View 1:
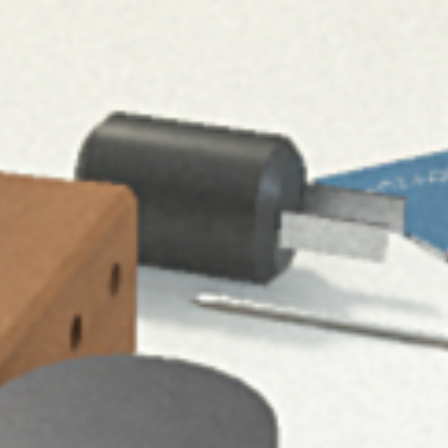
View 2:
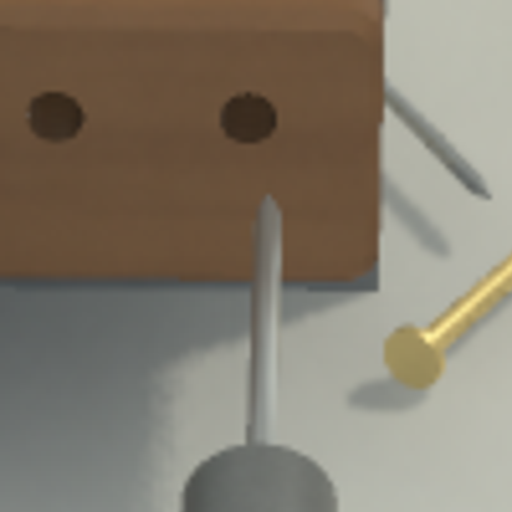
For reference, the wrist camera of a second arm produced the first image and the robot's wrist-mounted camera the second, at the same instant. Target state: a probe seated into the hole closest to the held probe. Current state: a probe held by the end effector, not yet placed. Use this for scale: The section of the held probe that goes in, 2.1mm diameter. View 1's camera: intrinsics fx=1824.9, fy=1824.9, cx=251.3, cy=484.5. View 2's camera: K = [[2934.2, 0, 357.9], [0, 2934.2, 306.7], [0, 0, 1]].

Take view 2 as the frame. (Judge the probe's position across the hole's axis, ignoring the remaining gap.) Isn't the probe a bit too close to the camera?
No

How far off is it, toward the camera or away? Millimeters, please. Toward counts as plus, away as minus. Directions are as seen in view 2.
-2 mm

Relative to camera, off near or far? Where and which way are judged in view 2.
Far

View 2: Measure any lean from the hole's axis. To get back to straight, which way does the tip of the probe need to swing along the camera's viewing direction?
Away from the camera

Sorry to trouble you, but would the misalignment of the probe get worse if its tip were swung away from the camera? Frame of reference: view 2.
No

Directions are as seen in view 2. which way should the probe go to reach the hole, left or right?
left

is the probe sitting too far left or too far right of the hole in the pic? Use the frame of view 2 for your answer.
too far right

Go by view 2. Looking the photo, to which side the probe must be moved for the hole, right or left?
Left
